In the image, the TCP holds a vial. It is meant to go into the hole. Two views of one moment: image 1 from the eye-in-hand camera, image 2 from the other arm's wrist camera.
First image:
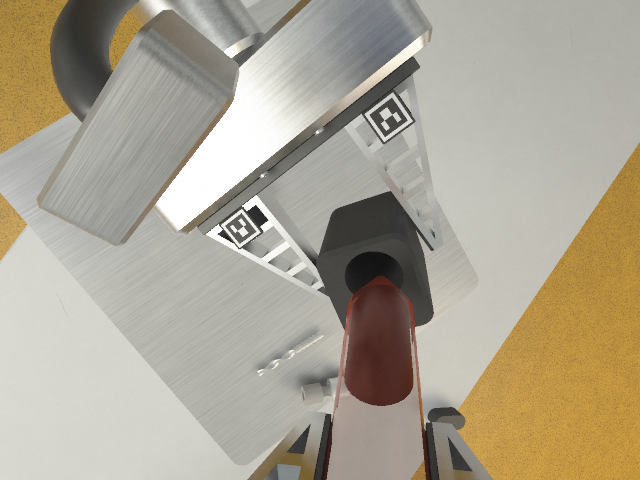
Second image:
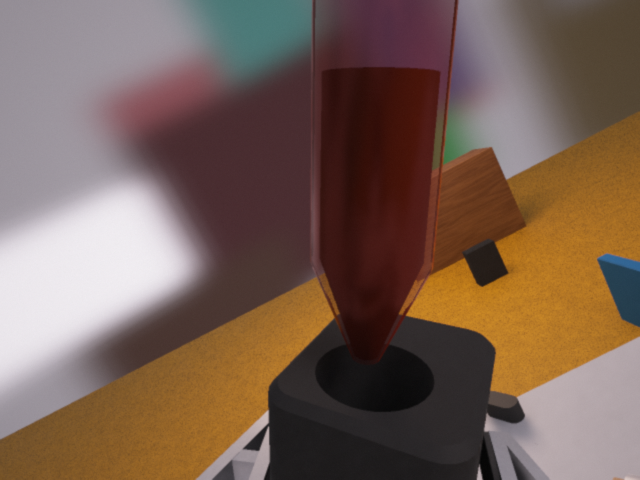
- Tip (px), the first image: (380, 281)
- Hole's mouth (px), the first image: (373, 277)
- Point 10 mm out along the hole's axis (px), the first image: (373, 289)
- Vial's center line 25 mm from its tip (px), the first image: (380, 315)
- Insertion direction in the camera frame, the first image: [0.14, -0.43, 0.89]
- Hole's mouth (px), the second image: (373, 372)
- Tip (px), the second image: (365, 356)
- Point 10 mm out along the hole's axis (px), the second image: (376, 331)
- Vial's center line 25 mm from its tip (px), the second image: (371, 251)
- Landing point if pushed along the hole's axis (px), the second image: (365, 364)
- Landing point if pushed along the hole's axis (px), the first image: (380, 279)
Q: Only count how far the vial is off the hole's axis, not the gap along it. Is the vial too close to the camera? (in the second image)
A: No.
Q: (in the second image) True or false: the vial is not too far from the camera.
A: False
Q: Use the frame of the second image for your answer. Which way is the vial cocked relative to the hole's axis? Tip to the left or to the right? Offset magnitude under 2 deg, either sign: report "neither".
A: neither
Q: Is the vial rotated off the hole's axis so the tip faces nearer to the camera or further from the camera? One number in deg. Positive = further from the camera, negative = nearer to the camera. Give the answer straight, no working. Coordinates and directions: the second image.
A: 0
